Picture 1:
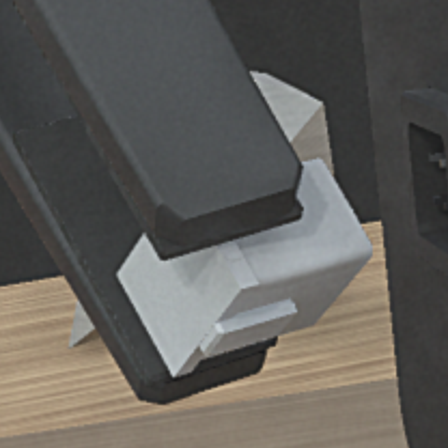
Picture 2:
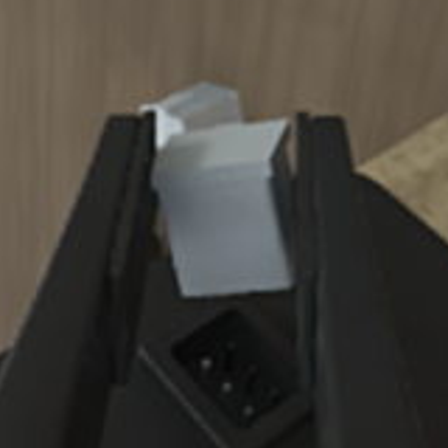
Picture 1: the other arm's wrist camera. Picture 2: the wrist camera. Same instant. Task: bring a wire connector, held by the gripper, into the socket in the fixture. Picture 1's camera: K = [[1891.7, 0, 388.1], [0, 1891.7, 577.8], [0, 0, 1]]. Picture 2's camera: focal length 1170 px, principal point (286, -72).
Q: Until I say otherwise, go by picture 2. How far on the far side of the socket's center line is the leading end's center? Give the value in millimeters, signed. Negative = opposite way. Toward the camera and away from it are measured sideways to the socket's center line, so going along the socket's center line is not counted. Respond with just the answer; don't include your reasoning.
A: 4.8
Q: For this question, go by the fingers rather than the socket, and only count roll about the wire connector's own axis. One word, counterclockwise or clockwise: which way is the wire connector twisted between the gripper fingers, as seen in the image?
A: clockwise
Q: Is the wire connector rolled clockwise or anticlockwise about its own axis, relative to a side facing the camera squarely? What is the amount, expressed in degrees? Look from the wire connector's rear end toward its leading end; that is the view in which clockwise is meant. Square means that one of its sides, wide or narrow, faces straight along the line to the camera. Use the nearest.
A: 20.7° clockwise
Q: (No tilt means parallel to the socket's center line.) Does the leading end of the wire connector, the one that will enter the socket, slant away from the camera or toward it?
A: toward
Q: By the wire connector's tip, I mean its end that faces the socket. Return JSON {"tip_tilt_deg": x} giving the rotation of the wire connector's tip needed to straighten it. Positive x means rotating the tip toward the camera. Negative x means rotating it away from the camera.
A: {"tip_tilt_deg": -20.9}
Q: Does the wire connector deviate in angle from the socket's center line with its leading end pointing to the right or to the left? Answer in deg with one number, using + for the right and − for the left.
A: 20.1
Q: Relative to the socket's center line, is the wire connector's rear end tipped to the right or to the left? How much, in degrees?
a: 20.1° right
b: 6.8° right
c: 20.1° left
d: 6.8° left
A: c
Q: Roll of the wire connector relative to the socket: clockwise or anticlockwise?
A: anticlockwise
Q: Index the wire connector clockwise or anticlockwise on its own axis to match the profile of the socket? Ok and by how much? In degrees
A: 37.2° clockwise
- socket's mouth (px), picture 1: (430, 187)
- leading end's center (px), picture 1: (316, 243)
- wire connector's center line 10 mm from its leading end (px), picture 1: (233, 266)
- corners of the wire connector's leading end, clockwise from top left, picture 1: (321, 153), (378, 251), (312, 329), (259, 236)
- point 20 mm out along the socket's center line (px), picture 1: (228, 215)
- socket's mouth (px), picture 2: (237, 366)
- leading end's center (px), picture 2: (247, 269)
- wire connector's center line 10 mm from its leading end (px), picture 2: (229, 195)
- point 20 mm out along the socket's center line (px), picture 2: (252, 259)
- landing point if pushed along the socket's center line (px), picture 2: (238, 333)
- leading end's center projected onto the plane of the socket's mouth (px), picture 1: (442, 226)
